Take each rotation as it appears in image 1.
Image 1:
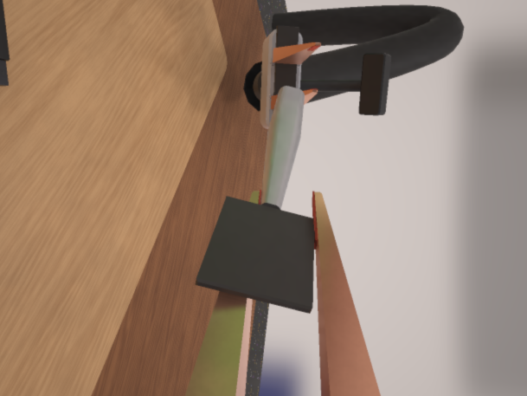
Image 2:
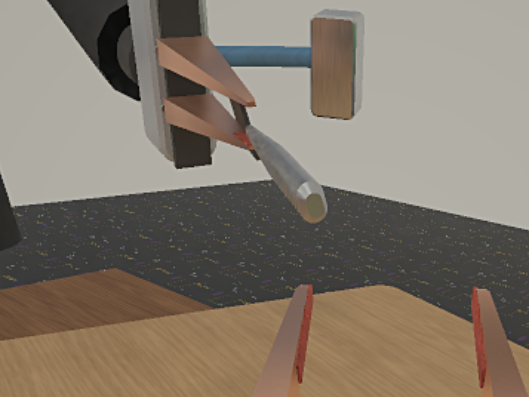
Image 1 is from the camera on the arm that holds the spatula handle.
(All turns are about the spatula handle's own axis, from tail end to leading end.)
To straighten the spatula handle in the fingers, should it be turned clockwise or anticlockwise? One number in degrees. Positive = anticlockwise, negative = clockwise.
14
